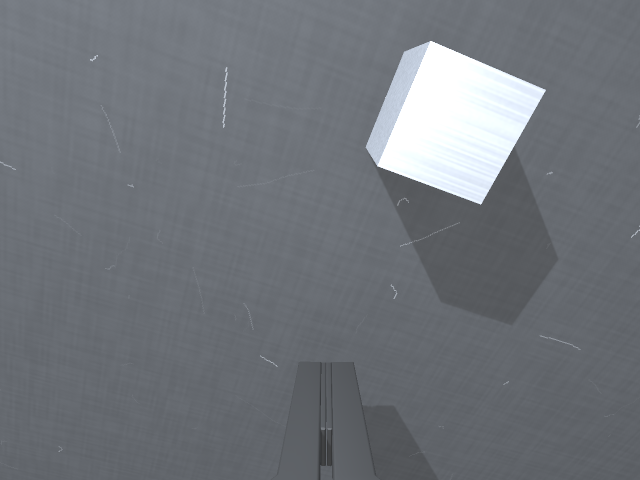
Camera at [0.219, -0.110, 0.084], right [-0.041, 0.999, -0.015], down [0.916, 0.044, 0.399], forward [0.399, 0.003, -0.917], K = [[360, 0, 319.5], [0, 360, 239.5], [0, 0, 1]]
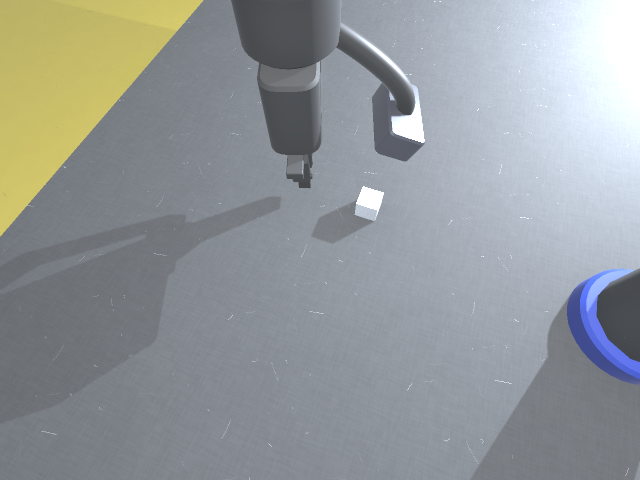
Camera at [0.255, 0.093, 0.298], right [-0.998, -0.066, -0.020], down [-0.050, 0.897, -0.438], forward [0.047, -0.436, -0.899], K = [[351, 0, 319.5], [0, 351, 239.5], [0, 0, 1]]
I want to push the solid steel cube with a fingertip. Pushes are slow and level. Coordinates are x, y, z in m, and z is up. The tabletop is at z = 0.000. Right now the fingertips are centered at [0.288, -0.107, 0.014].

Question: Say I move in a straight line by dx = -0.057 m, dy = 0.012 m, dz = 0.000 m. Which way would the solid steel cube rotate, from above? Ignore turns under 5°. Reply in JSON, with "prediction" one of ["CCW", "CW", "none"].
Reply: {"prediction": "CW"}

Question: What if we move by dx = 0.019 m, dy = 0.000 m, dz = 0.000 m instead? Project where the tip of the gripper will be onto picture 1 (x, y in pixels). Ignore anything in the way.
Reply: [322, 432]
